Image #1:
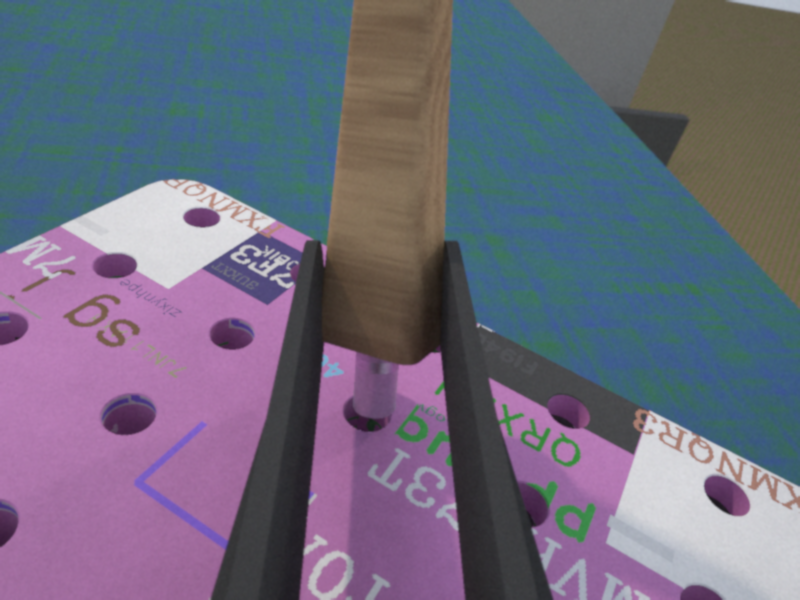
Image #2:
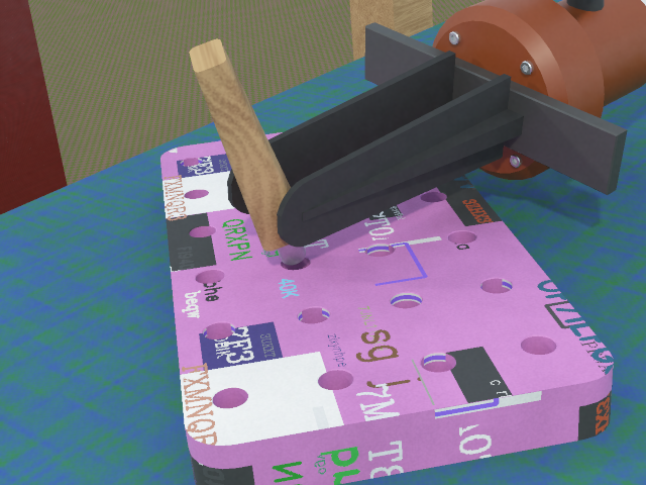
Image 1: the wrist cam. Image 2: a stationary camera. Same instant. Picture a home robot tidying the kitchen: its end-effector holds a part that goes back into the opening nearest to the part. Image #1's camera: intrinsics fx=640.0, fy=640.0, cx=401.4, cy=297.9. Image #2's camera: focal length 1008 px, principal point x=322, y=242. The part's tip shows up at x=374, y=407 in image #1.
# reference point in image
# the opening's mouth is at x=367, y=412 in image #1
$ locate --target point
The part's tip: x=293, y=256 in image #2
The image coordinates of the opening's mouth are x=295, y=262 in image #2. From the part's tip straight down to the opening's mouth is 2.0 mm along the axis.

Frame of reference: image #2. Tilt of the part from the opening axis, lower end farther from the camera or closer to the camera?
Farther
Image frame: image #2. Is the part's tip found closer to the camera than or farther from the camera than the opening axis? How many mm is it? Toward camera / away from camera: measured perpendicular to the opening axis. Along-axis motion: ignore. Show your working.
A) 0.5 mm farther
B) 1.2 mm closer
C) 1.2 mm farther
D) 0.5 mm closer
Image #2: lower end at x=293, y=256, opening at x=295, y=262
Image #1: lower end at x=374, y=407, opening at x=367, y=412
Let g be the gap along the axis, d the offset away from image #2's camera, and s the offset to the right in image #2
s ≈ -0.4 mm
In image #2 it looks 2.3 mm out along the axis: 0.89 g + 0.46 d = 2.3
In image #1 it looks 1.2 mm across the axis (right is positive): 0.88 d - 0.47 s = 1.2
Solving: g = 2.0 mm, d = 1.2 mm
=> C
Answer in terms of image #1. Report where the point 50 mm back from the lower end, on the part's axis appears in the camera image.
x=392, y=160
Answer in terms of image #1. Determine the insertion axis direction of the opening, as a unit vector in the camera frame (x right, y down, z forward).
[-0.18, 0.75, 0.63]
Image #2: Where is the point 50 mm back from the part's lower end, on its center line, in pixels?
x=244, y=142
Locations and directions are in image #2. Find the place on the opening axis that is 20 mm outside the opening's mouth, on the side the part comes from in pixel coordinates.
x=290, y=208
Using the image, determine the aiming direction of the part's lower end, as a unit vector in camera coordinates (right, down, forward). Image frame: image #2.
[0.28, 0.69, 0.67]
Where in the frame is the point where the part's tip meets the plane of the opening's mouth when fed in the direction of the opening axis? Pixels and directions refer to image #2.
x=294, y=261
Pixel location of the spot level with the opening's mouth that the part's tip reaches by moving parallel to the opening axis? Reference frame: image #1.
x=372, y=414
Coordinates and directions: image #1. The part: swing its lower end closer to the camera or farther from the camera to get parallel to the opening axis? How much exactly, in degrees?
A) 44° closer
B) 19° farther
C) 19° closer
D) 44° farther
B
